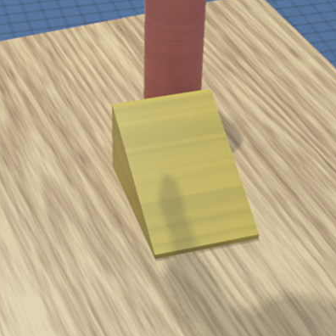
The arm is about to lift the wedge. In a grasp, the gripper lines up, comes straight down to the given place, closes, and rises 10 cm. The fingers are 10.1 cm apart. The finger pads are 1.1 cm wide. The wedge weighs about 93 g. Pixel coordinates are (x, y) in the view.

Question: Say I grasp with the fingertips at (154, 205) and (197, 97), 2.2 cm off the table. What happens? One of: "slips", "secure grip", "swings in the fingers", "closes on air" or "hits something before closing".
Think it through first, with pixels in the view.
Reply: Way in: clear.
The fingers overlap it by 1.9 cm from their tips.
They meet a corner or a slope.
That's too steep for friction to hold.
Answer: slips
